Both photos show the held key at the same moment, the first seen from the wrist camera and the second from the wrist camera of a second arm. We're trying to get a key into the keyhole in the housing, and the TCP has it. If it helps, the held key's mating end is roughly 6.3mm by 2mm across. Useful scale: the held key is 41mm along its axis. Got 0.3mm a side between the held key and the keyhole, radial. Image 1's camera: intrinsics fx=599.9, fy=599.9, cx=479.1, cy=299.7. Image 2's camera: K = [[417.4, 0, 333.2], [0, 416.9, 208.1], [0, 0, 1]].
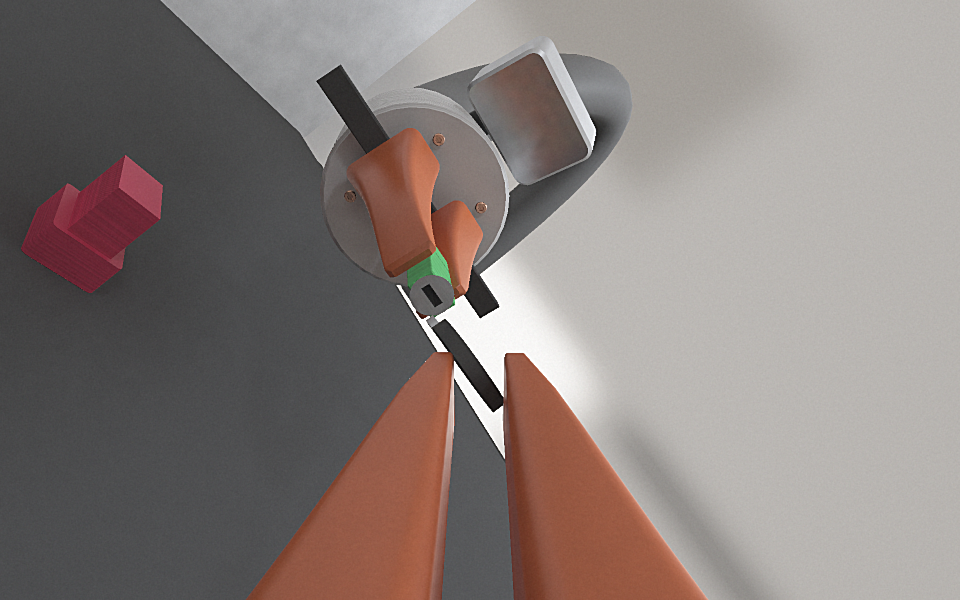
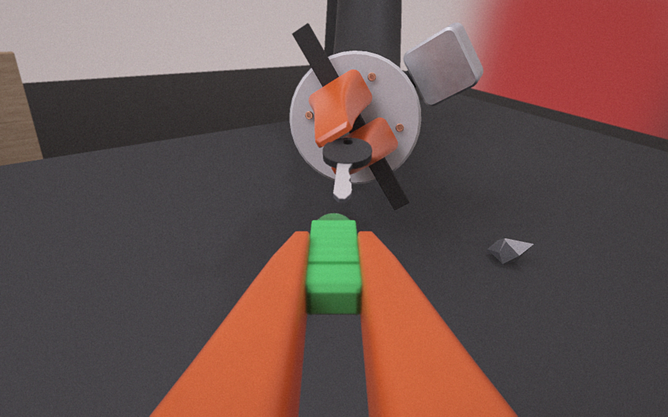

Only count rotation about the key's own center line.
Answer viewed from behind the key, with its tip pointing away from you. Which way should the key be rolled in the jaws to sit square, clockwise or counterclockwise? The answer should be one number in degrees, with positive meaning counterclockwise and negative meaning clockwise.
-33

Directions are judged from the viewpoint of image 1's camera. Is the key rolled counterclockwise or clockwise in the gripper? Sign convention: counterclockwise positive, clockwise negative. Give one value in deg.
33
